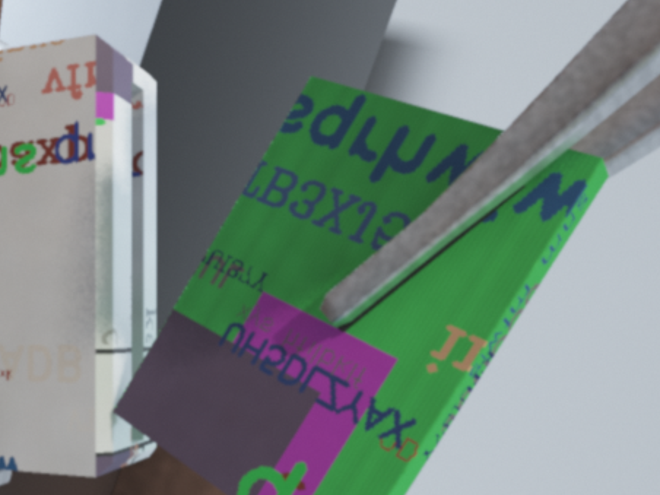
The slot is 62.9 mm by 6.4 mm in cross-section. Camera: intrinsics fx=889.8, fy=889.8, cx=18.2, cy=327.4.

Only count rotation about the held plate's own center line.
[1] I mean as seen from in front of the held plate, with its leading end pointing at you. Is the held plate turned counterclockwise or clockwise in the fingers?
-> Counterclockwise
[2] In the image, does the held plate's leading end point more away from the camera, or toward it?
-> Away
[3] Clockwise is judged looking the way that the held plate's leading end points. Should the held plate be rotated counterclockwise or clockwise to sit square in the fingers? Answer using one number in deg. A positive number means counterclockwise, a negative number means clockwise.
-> 2.3
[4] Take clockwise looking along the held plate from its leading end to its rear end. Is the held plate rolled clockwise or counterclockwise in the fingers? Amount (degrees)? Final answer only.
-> 2.3° counterclockwise
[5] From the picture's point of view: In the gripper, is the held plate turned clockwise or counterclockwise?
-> Clockwise
